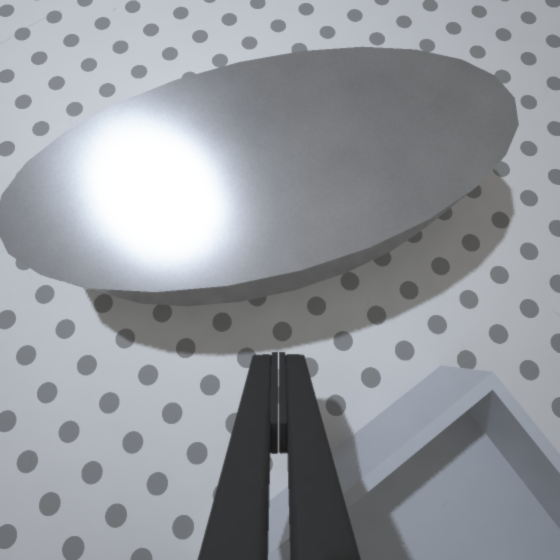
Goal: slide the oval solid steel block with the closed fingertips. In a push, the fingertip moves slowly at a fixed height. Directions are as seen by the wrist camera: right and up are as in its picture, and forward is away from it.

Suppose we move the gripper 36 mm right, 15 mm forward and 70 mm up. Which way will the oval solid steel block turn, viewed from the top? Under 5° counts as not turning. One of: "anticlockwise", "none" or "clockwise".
anticlockwise

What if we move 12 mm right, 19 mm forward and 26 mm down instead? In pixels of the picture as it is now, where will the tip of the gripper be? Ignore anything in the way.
(308, 418)

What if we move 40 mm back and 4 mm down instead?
(277, 433)

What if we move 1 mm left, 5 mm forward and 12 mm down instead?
(276, 395)

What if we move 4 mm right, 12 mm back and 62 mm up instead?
(291, 173)

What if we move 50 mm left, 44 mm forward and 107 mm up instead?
(174, 119)

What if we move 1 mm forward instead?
(278, 365)

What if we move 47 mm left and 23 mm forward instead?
(165, 351)
